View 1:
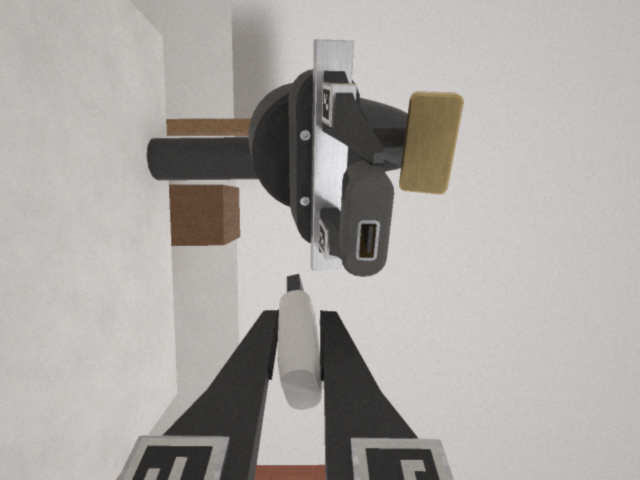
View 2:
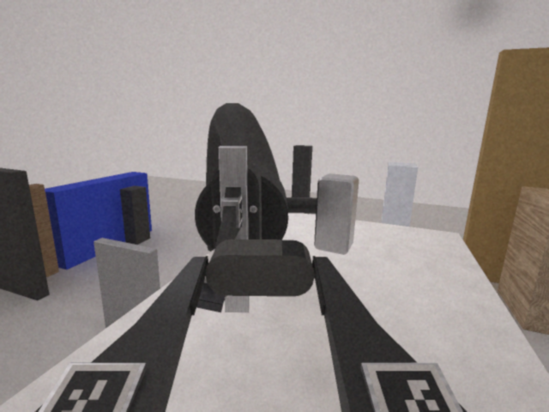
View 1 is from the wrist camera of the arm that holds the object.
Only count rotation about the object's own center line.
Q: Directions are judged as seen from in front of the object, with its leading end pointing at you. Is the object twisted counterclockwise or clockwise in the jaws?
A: clockwise

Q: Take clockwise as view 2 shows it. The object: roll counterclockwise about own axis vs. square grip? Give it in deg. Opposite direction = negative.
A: -13

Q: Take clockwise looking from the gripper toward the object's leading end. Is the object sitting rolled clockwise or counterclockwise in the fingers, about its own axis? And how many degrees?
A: 13 degrees counterclockwise

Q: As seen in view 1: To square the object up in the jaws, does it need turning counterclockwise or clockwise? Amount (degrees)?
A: 13 degrees clockwise
